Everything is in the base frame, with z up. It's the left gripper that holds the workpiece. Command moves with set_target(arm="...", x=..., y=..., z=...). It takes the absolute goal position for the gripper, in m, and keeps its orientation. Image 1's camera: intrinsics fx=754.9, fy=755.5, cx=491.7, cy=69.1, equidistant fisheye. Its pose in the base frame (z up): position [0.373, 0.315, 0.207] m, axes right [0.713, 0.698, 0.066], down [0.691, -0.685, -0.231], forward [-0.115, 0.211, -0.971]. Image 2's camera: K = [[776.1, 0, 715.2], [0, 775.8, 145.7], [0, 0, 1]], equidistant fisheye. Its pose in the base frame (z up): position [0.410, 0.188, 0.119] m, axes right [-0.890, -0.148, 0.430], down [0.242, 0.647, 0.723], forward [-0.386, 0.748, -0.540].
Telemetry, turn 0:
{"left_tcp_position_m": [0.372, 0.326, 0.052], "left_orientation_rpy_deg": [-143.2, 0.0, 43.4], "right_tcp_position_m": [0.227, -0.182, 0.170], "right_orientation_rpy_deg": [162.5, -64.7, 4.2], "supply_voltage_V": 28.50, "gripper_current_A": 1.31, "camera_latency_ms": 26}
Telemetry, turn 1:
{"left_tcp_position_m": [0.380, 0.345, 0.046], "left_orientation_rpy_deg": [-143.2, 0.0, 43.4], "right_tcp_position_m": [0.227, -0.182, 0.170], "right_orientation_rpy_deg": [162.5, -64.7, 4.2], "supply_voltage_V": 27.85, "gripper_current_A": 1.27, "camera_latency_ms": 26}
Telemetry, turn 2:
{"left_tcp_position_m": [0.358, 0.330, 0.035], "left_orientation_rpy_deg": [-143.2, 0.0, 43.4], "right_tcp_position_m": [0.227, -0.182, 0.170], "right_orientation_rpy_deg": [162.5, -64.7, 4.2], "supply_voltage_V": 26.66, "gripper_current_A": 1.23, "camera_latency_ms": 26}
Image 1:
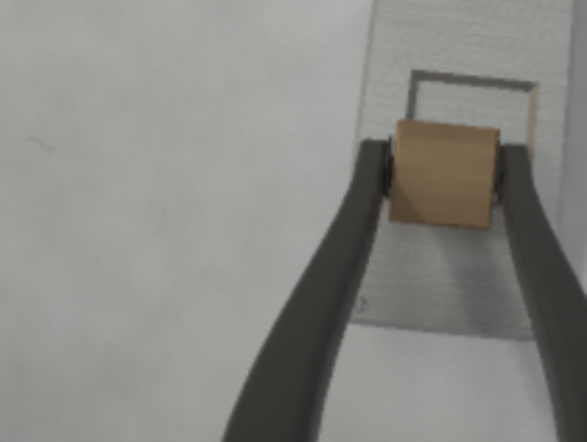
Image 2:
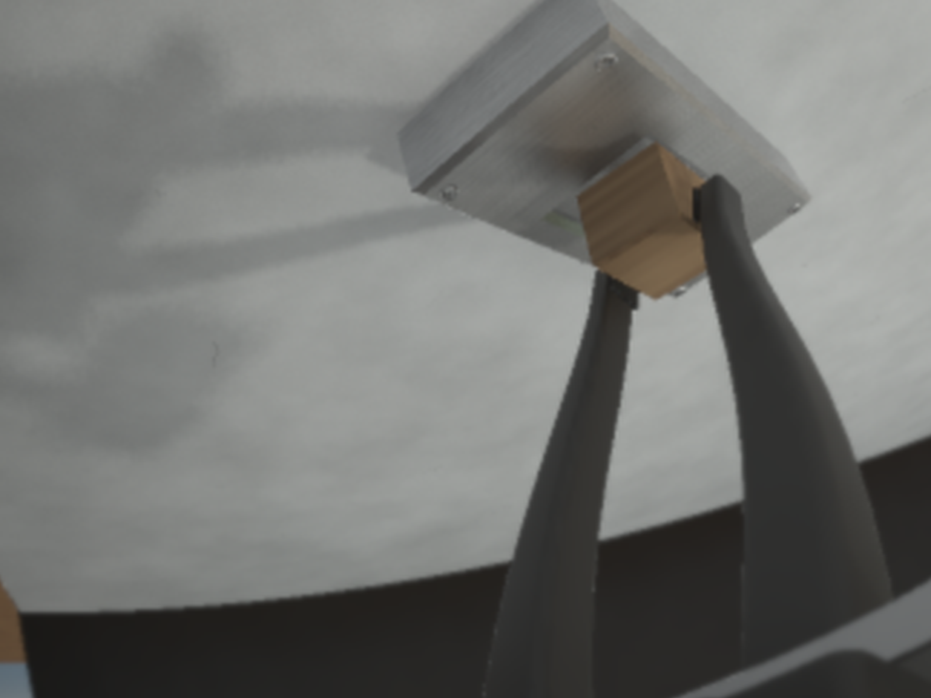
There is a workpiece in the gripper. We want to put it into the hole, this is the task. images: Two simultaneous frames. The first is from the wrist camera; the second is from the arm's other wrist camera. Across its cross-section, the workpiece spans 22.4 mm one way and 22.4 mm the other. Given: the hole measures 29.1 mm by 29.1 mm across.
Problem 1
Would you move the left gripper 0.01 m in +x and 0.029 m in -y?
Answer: set_target(arm="left", x=0.368, y=0.301, z=0.035)
